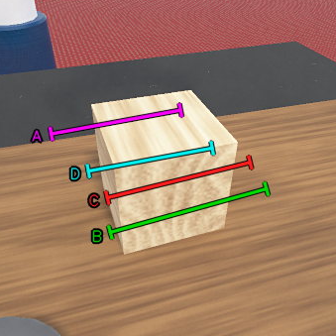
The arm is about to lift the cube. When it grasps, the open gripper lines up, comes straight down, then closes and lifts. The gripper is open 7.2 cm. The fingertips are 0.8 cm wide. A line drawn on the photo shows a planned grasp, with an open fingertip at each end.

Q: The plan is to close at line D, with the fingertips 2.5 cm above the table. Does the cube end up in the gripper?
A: Yes.
